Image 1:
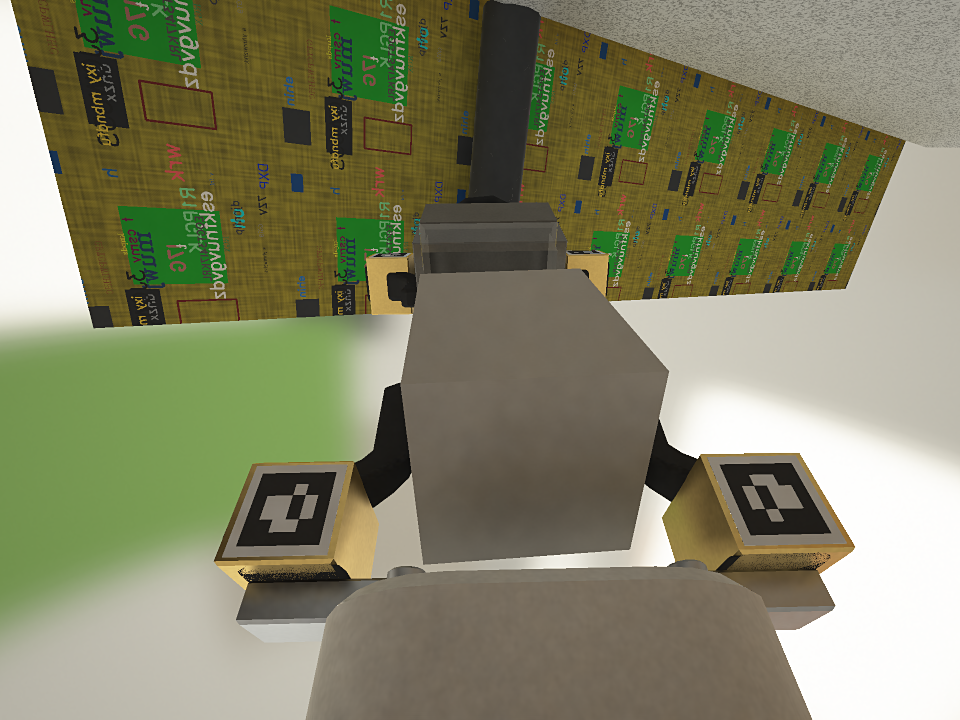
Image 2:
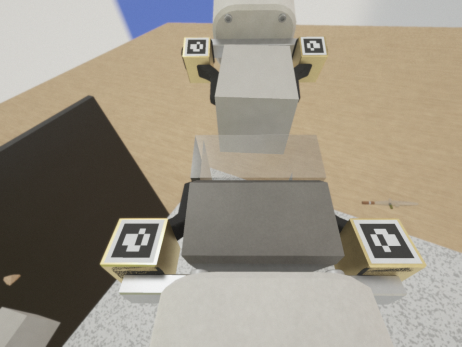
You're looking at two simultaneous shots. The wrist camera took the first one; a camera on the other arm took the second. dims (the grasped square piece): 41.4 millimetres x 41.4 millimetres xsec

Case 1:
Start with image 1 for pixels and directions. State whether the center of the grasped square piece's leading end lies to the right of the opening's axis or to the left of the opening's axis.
Right

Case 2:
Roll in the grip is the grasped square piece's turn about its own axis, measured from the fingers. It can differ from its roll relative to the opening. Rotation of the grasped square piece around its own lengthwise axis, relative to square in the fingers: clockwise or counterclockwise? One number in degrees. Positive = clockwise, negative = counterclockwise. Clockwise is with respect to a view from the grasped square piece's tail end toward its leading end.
0

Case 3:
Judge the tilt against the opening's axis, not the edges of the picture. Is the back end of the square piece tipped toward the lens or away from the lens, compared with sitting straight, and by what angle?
Toward the lens, 5°

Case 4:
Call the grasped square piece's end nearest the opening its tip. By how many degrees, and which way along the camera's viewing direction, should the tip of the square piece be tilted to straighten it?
5° toward the camera

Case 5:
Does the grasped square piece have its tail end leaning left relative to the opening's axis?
No

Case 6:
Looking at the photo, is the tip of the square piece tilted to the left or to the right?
To the left.

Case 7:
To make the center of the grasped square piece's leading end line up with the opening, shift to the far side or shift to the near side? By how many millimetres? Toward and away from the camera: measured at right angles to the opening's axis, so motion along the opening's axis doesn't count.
Far side, 4.4 mm

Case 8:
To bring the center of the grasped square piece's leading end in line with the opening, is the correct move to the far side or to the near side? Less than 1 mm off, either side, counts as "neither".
Far side

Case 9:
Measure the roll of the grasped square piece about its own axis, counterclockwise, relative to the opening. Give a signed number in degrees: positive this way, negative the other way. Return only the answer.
0

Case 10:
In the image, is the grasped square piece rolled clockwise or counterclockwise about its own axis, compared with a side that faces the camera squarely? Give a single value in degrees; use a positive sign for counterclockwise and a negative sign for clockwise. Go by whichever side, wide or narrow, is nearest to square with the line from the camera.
-12

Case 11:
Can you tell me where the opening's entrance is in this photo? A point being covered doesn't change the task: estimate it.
[490, 312]

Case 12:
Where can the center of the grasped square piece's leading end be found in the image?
[500, 343]

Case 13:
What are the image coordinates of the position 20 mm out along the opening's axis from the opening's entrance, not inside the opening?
[491, 342]

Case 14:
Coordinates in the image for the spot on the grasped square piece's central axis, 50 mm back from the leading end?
[528, 463]

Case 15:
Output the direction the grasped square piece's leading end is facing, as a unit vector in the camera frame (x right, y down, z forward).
[-0.08, -0.49, 0.87]

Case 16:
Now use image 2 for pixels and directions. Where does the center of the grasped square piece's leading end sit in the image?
[253, 129]

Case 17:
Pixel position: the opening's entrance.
[251, 166]

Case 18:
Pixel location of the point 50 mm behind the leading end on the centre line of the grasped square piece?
[254, 79]

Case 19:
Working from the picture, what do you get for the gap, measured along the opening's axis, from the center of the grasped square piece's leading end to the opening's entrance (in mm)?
27.8 mm

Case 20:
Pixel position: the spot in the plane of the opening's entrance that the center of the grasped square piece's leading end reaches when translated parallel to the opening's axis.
[255, 171]

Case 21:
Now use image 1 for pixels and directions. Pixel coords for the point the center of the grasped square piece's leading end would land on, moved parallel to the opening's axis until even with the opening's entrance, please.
[496, 299]
